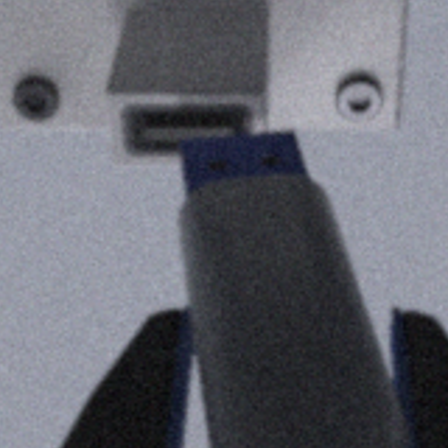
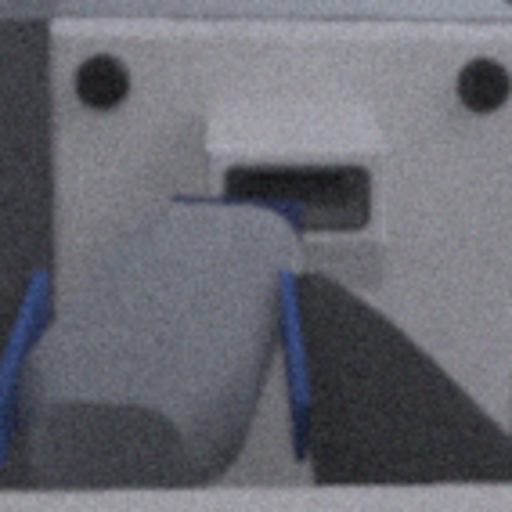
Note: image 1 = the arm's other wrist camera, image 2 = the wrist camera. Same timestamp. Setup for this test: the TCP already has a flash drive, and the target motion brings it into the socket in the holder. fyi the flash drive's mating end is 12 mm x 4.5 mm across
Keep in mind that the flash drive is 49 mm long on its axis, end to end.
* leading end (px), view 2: (237, 221)
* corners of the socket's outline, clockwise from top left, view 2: (230, 172), (364, 172), (362, 223), (230, 223)
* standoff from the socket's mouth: 5.2 mm
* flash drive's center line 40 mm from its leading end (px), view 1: (305, 432)
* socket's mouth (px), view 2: (297, 198)
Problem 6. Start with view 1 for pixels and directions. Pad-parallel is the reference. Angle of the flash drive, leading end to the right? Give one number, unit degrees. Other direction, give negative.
-10
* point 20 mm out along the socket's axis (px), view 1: (171, 240)
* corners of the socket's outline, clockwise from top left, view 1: (127, 110), (245, 110), (246, 150), (131, 150)
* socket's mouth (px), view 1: (187, 130)
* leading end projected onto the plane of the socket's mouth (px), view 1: (239, 125)
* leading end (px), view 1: (237, 151)
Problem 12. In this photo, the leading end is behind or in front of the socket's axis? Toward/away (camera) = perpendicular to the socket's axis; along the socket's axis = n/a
in front
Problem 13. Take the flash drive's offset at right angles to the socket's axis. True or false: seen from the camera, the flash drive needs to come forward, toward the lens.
False
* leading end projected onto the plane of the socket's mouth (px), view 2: (236, 204)
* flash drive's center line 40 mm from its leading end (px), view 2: (139, 394)
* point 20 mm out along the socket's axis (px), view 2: (309, 268)
